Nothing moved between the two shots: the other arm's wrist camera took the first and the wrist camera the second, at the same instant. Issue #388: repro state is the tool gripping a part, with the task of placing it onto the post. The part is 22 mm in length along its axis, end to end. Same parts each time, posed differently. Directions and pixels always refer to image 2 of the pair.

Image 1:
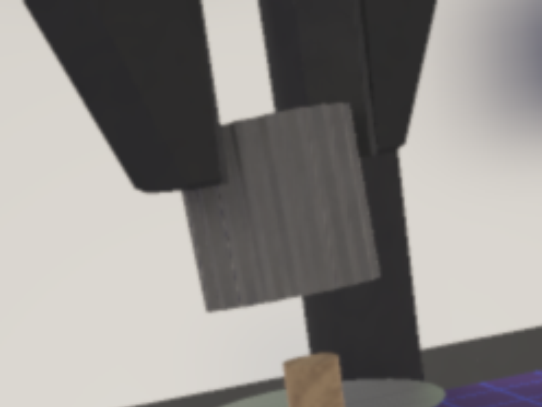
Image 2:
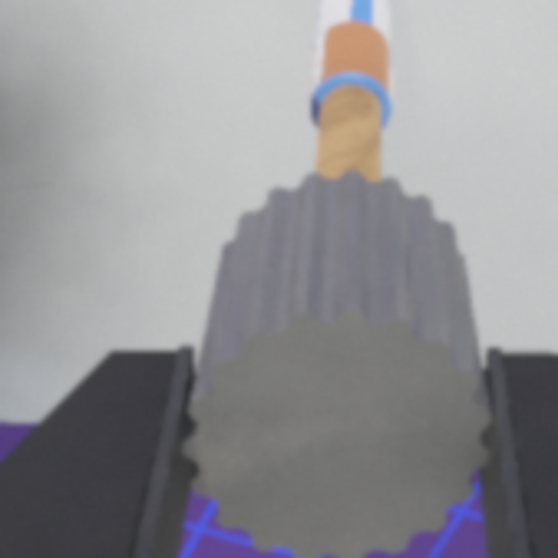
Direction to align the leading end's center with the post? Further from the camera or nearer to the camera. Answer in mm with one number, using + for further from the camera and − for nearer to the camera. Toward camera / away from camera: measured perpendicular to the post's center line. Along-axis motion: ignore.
1.5
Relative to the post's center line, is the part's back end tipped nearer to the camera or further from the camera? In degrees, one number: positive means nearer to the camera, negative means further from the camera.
6
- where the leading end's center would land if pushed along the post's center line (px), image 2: [345, 224]

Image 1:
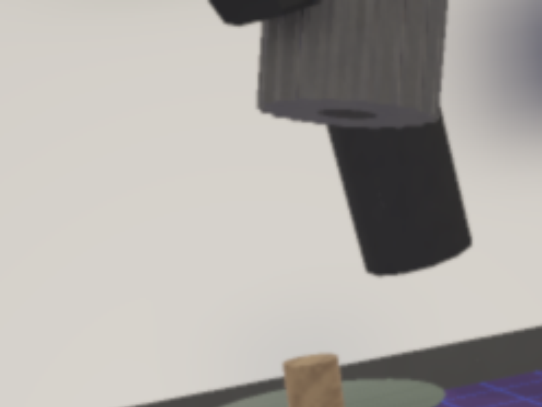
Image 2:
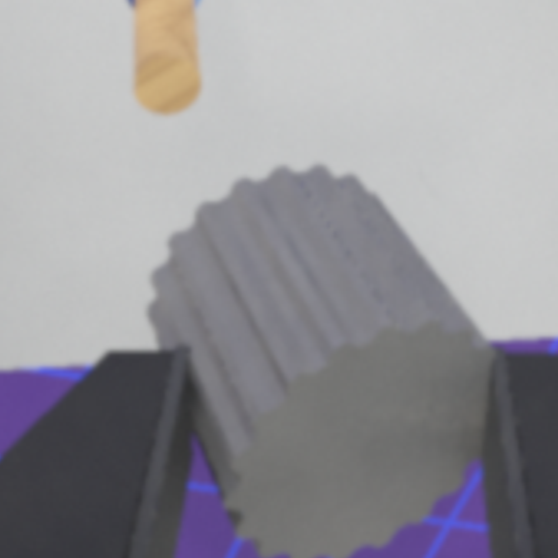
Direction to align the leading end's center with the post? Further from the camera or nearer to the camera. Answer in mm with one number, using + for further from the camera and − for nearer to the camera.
-3.7
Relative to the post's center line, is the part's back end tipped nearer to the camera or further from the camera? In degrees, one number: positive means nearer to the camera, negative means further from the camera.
-2
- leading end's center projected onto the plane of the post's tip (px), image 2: [248, 105]

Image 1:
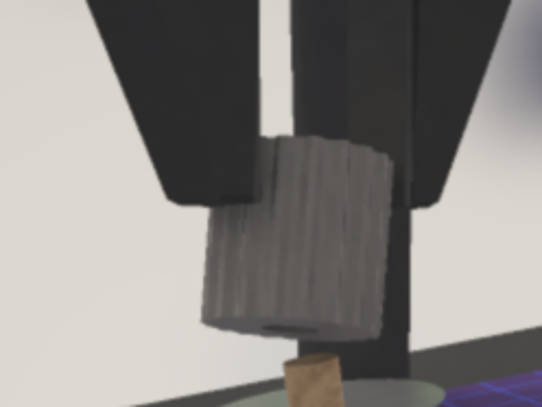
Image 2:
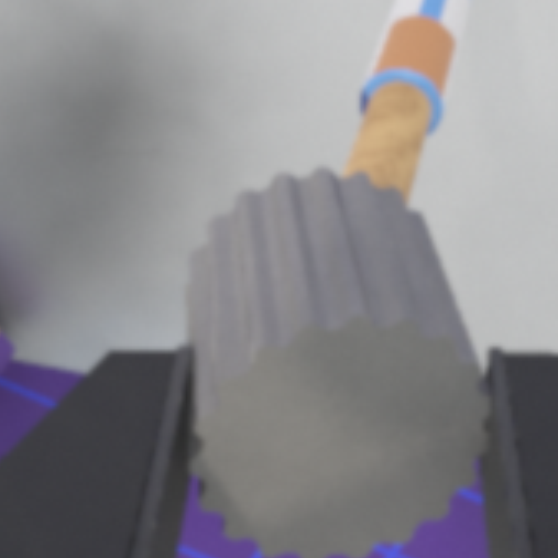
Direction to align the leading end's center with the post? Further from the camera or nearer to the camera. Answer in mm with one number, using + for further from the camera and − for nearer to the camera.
-1.7
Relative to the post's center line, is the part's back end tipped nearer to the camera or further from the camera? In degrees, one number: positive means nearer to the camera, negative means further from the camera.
9
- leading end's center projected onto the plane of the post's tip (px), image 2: [324, 245]
